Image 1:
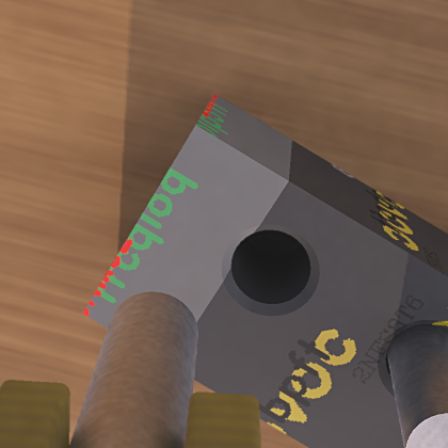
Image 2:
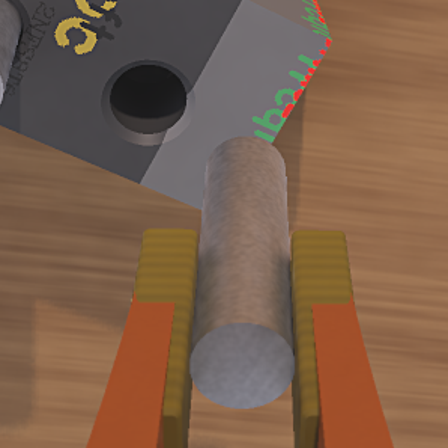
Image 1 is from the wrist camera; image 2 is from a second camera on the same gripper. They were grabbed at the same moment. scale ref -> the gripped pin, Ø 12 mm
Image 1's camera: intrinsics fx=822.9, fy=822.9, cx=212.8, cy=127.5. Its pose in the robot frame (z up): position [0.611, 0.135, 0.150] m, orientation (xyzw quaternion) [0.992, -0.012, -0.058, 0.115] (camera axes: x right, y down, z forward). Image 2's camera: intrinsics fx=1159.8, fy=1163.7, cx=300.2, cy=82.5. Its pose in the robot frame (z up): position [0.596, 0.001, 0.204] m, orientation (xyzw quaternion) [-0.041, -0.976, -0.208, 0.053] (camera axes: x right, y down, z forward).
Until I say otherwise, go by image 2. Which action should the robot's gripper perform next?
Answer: Tilt the gripped pin's tail end 5° right, pivoting on its tip. Move the gripped pin 14.4 mm left and 1.2 mm closer to the camera. Then slide it straight in.
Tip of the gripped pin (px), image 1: (153, 333)
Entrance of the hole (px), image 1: (270, 270)
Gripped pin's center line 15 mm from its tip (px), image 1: (140, 395)
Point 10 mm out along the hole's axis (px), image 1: (267, 297)
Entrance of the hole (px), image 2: (148, 103)
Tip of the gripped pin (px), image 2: (245, 172)
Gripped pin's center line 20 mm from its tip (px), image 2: (244, 243)
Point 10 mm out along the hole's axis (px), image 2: (148, 129)
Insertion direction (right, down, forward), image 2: [-0.12, -0.40, 0.91]
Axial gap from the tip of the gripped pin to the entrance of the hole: 24.8 mm
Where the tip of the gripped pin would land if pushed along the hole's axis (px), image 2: (234, 102)
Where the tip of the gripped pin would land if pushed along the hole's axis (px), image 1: (181, 261)
